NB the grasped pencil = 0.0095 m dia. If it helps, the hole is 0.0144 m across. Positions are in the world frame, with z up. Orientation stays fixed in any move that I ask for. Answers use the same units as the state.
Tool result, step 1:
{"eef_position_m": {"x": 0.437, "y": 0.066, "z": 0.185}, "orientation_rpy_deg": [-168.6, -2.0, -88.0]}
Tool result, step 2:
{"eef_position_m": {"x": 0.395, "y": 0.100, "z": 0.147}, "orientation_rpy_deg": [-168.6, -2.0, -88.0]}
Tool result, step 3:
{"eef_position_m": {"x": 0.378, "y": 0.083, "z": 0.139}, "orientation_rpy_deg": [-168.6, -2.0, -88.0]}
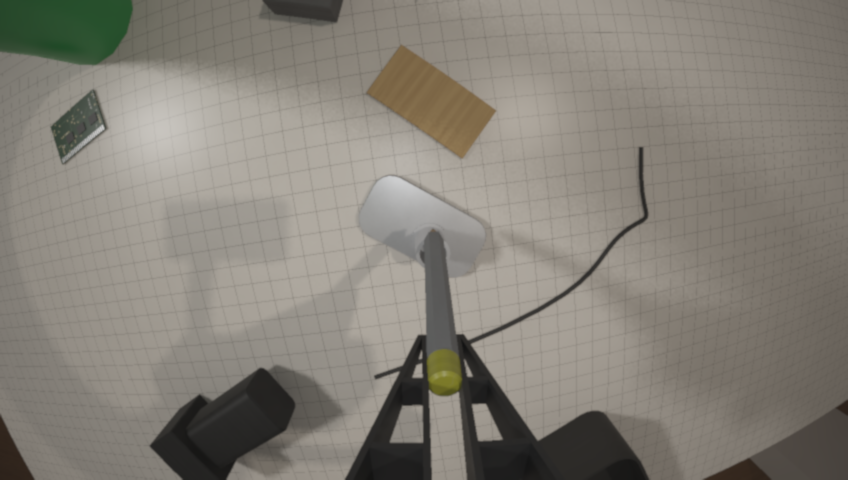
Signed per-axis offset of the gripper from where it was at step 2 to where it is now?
{"x": -0.017, "y": -0.017, "z": -0.008}
